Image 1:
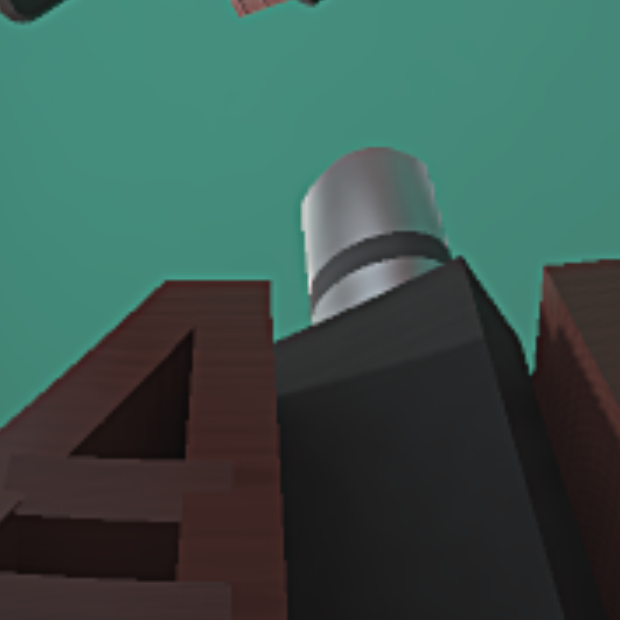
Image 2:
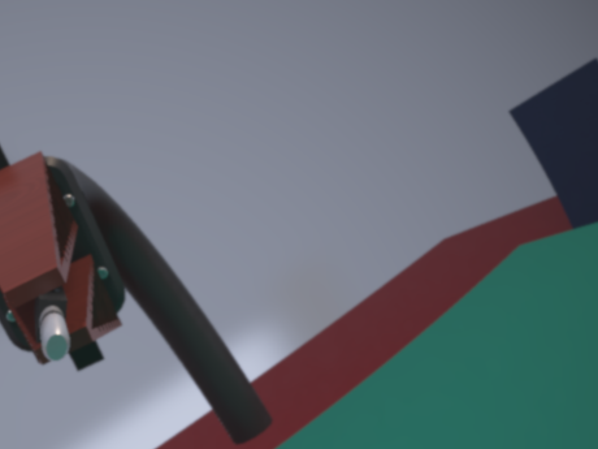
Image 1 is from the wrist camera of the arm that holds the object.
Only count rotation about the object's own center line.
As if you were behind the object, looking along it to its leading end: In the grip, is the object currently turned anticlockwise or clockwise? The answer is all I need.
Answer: anticlockwise

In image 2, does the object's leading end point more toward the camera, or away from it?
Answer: toward

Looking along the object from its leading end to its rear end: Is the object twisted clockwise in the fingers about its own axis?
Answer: yes
